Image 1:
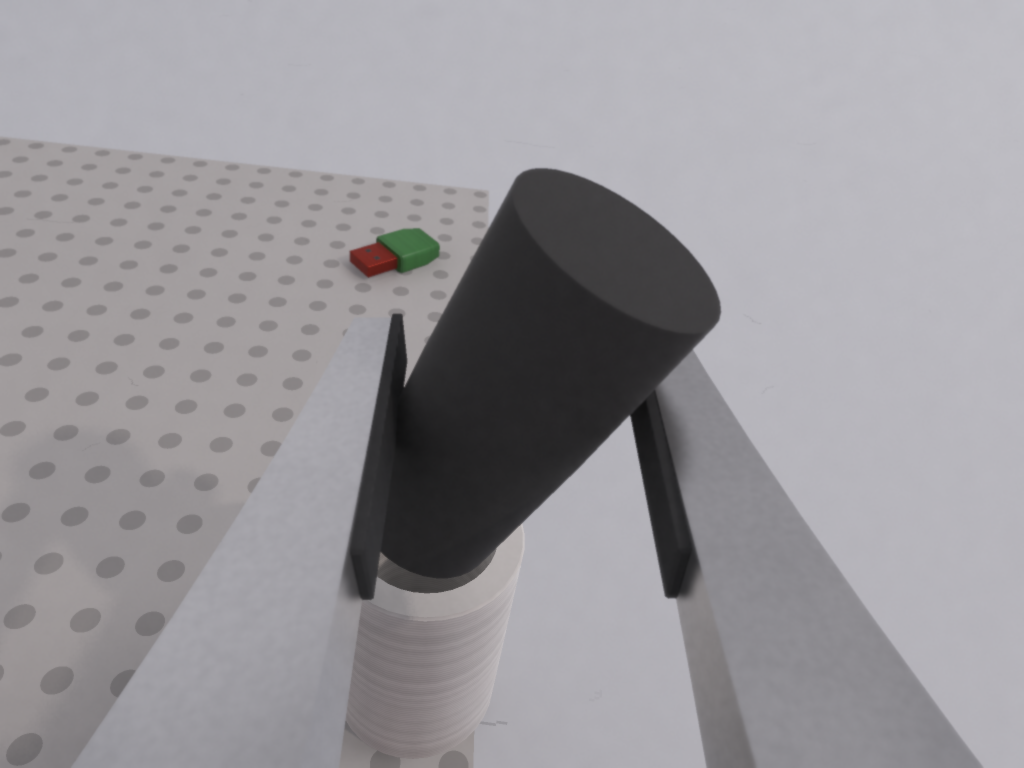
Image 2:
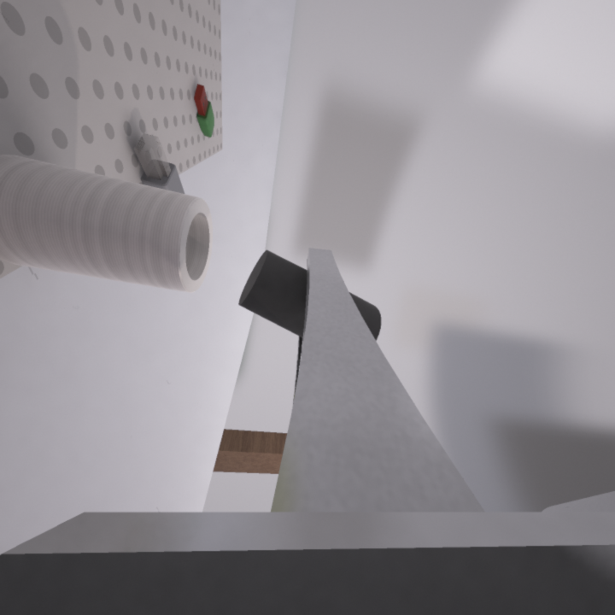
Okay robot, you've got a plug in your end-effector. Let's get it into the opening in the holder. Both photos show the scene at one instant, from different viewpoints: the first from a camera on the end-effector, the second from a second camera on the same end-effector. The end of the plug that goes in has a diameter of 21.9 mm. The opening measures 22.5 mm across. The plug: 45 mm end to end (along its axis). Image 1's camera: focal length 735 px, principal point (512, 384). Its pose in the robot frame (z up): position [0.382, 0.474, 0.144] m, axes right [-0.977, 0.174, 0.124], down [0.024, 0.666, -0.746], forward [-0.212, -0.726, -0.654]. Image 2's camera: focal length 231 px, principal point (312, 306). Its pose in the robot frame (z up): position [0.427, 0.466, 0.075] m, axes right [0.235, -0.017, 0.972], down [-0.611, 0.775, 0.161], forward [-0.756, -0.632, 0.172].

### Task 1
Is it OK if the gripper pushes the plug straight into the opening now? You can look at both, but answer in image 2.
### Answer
No. Tilt the plug's back end 18 degrees toward the top of the picture and 12 degrees toward the viewer, pivoting on its tip. Shift the plug 6.3 mm toward the top of the picture and 9.9 mm away from the viewer. Then slide it straight in.
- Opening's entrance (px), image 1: (428, 531)
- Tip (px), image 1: (426, 511)
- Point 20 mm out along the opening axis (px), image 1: (435, 443)
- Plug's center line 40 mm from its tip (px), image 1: (593, 281)
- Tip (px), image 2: (252, 277)
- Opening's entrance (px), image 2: (199, 247)
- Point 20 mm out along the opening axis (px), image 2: (259, 259)
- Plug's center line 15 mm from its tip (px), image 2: (293, 298)
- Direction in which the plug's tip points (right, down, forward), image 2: [-0.82, -0.42, -0.39]
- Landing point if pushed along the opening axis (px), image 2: (185, 265)
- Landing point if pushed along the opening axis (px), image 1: (420, 595)
